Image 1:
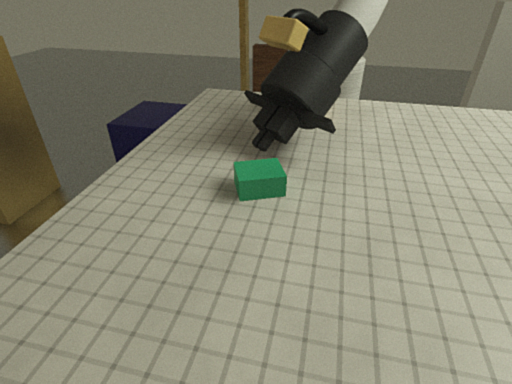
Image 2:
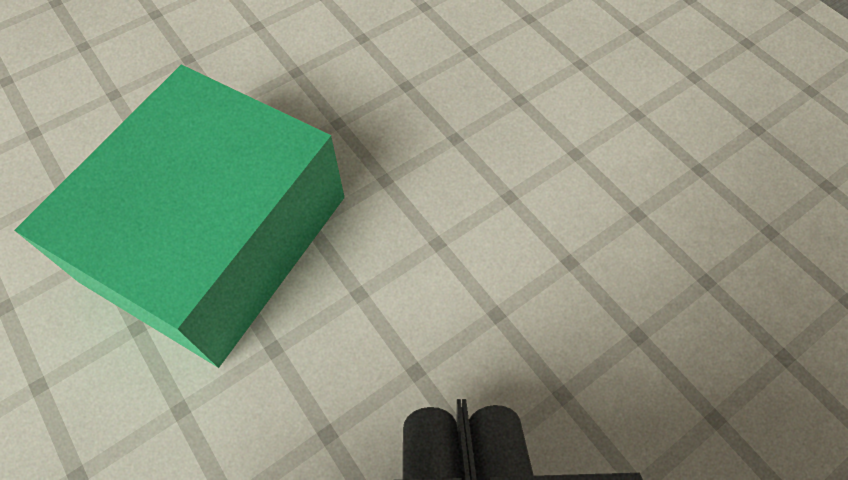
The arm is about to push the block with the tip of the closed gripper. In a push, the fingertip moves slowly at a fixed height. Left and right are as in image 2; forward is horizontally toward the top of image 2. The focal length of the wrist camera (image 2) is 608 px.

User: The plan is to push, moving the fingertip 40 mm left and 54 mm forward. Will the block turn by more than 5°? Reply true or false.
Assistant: true

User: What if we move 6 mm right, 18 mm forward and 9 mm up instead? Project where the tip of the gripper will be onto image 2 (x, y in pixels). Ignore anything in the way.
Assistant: (499, 308)

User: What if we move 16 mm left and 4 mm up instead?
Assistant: (364, 426)

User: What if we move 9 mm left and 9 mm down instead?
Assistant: (408, 440)
